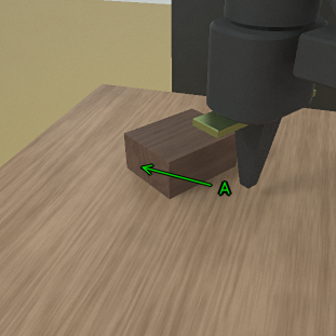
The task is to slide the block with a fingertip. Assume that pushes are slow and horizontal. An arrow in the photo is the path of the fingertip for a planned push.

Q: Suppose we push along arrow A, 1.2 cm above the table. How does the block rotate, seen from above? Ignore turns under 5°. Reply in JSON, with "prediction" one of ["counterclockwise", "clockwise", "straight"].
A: {"prediction": "clockwise"}
